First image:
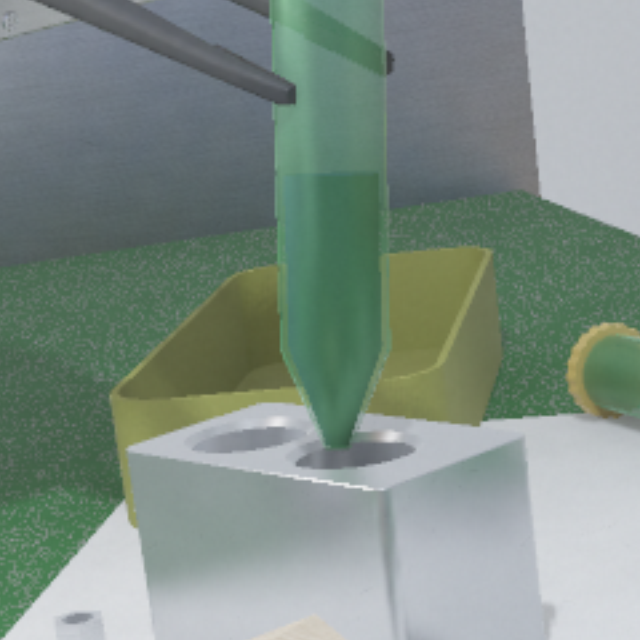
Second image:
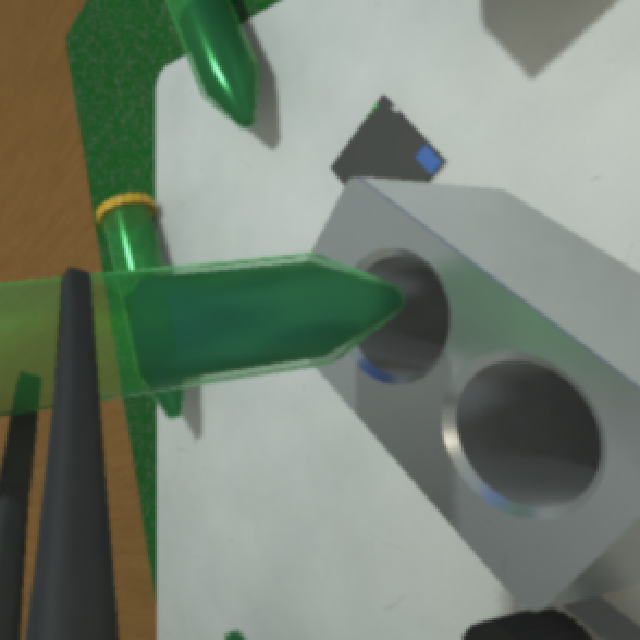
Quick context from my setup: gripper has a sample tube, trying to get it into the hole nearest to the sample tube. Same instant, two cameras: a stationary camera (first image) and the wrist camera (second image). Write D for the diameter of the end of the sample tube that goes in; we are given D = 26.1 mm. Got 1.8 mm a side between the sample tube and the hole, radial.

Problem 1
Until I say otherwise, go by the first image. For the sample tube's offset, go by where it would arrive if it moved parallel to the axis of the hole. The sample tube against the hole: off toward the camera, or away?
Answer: toward the camera
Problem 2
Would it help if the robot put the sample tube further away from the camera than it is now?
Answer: Yes
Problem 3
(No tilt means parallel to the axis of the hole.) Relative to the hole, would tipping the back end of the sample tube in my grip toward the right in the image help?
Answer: No
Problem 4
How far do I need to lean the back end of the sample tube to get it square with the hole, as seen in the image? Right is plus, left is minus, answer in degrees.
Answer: -6°
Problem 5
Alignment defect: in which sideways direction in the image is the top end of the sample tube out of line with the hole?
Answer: Right
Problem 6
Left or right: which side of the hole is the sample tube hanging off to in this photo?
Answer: left
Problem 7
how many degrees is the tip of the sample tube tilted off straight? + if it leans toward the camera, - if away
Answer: +5°
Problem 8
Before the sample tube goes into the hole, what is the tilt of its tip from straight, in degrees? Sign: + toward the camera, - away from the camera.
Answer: +5°
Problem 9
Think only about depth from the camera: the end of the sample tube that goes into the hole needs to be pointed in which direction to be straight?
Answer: Away from the camera
